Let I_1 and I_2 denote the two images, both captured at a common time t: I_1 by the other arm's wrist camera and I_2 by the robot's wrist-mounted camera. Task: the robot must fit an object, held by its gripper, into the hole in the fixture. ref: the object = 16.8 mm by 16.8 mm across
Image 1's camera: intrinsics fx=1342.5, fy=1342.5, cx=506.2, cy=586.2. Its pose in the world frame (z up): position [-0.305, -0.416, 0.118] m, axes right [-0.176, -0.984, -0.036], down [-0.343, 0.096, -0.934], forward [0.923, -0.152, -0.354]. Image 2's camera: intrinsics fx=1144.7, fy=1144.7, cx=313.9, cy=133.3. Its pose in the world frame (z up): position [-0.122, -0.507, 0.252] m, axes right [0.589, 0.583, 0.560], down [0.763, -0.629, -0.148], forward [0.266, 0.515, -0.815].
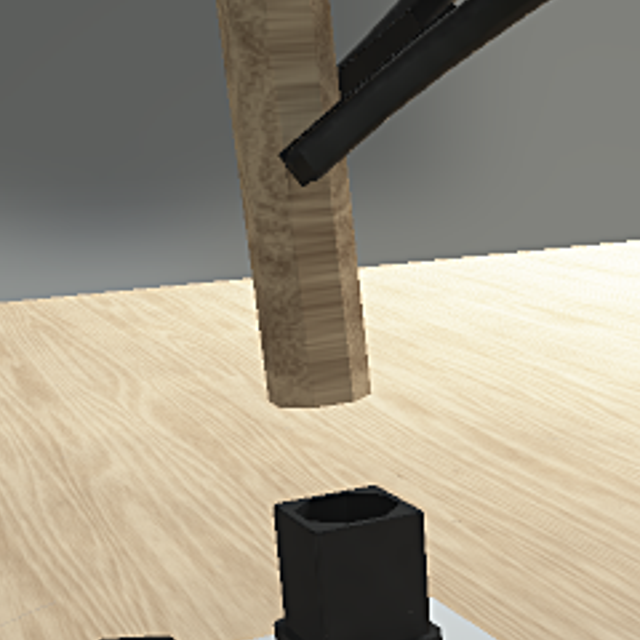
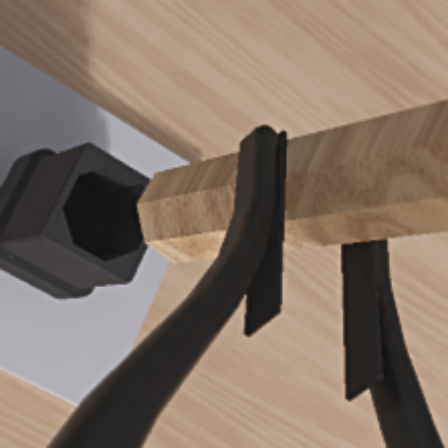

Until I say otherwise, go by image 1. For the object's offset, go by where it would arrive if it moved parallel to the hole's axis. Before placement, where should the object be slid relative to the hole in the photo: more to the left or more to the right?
It should be slid more to the right.
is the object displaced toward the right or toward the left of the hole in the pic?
toward the left
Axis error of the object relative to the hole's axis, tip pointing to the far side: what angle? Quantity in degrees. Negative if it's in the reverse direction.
-1
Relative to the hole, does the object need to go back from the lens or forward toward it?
Forward toward the lens, 5 mm.
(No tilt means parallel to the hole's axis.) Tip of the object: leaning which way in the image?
Right
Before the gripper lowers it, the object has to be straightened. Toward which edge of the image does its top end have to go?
Right
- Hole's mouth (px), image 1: [347, 507]
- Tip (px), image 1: [320, 397]
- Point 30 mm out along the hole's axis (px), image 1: [333, 339]
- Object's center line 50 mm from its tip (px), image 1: [284, 96]
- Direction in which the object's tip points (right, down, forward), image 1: [0.07, 0.94, 0.34]
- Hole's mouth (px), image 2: [108, 213]
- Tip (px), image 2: [180, 214]
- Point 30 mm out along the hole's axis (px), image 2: [180, 197]
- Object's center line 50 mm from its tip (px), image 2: [350, 183]
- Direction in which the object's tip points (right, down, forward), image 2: [-0.59, 0.15, 0.79]
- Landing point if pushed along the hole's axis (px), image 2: [135, 223]
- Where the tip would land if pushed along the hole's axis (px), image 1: [329, 500]
